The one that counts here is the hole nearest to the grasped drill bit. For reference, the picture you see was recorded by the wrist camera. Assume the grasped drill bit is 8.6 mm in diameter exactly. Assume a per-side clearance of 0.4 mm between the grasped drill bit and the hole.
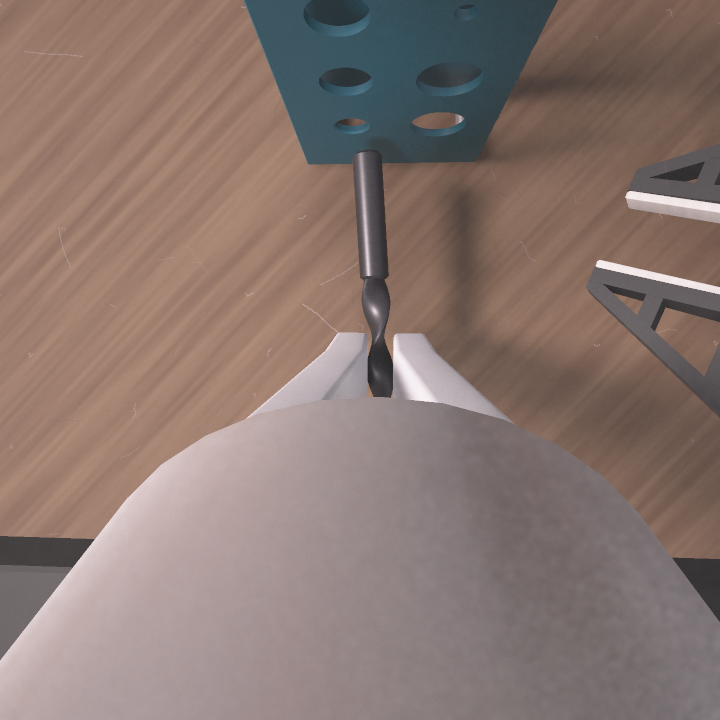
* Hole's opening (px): (351, 126)
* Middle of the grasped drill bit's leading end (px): (366, 153)
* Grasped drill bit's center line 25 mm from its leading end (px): (372, 240)
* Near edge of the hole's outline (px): (351, 119)
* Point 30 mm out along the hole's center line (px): (351, 229)
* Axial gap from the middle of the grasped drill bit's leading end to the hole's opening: 8.1 mm
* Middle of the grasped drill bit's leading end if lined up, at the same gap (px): (351, 154)
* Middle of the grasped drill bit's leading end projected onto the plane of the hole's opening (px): (366, 125)
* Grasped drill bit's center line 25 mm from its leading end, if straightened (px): (366, 239)
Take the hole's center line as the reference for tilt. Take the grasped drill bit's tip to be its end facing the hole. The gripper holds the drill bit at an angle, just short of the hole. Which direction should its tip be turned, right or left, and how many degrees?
Right, 4 degrees
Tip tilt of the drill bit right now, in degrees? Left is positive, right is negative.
+4°
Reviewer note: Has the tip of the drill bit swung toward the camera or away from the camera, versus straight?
The tip has swung 3° toward the camera.
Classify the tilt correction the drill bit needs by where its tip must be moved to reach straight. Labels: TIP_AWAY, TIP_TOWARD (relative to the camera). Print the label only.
TIP_AWAY
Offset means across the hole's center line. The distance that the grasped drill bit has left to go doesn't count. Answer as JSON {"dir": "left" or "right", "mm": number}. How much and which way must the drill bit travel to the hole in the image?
{"dir": "left", "mm": 4.4}
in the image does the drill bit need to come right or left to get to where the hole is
left
